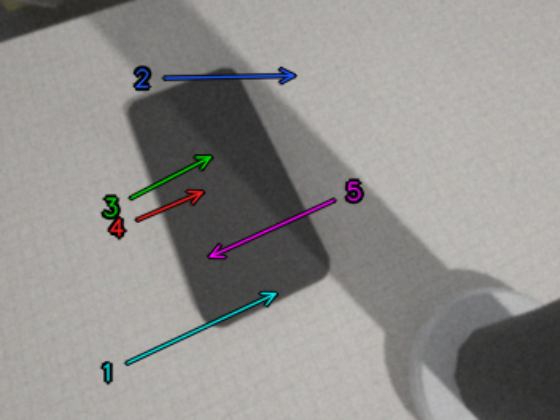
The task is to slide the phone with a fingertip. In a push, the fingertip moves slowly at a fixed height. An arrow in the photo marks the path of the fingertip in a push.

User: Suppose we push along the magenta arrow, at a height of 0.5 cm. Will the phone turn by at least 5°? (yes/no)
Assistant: yes
